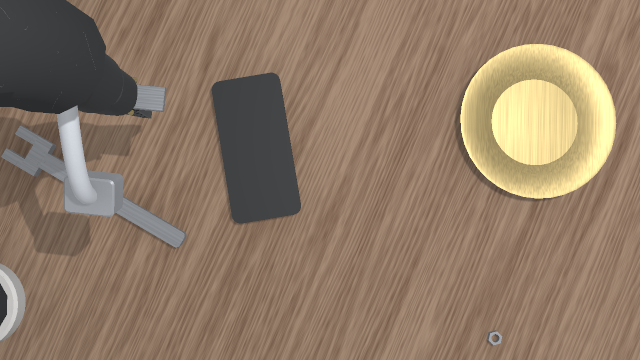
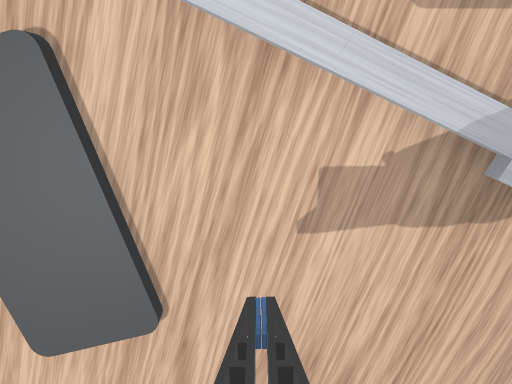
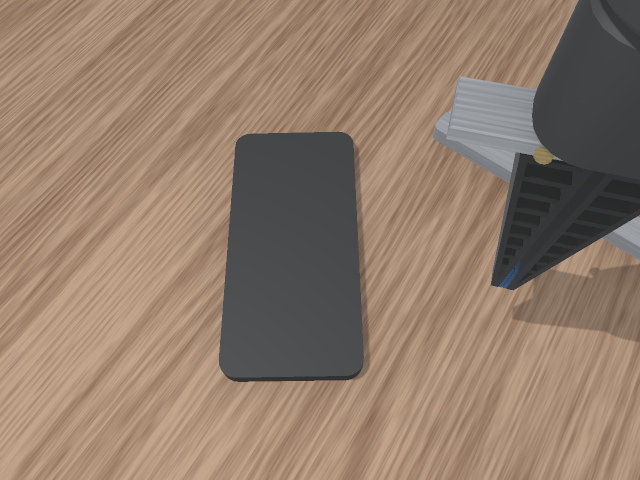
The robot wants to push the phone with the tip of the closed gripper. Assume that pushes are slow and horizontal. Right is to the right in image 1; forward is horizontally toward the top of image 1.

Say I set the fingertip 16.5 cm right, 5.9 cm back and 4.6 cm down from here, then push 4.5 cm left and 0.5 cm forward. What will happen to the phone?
It slides, and turns clockwise by about 15° (seen from above).
